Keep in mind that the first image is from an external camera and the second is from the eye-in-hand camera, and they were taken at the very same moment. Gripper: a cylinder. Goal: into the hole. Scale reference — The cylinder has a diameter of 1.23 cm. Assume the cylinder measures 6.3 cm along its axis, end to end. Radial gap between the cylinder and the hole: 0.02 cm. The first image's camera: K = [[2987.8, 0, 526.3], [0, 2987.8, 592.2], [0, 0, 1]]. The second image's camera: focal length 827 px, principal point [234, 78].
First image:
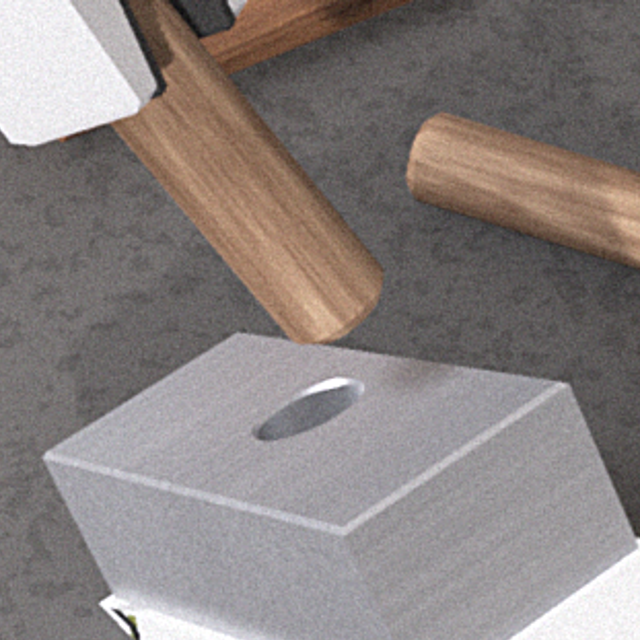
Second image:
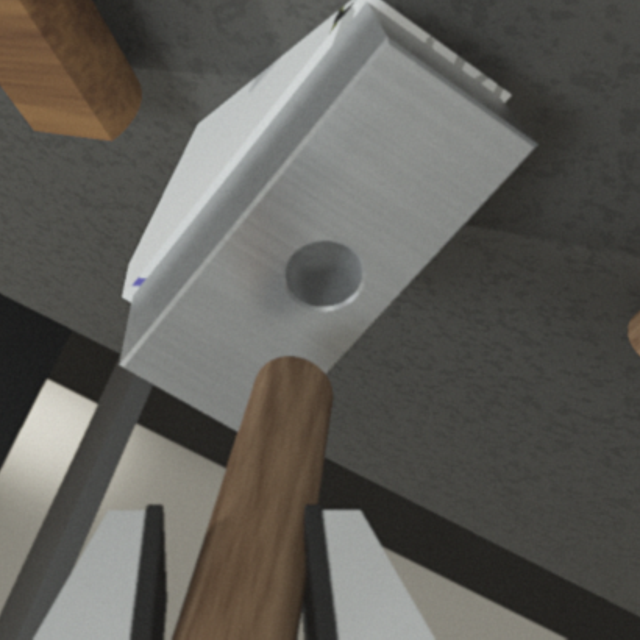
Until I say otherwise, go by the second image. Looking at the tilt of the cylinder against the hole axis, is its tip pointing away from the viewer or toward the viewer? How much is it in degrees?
Away, 10.9 degrees
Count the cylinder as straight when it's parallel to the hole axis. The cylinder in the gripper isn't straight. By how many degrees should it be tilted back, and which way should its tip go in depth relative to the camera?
10.9°, tip toward the camera
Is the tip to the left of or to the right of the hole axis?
Left
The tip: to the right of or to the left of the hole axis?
Left
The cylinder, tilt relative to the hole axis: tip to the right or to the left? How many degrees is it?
Right, 10.0 degrees
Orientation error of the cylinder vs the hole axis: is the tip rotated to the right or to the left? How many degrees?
Right, 10.0 degrees
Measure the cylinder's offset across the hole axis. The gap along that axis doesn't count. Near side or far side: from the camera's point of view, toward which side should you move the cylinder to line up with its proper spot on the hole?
Near side
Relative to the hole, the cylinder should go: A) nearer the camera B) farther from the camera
A
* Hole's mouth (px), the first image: [307, 409]
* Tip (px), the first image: [345, 313]
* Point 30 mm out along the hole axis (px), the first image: [193, 167]
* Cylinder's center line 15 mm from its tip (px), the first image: [259, 209]
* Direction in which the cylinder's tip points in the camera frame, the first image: [0.56, 0.68, 0.47]
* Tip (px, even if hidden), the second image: [294, 387]
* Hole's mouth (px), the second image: [324, 276]
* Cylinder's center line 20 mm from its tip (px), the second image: [275, 470]
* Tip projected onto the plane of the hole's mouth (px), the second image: [289, 339]
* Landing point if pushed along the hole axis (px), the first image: [388, 407]
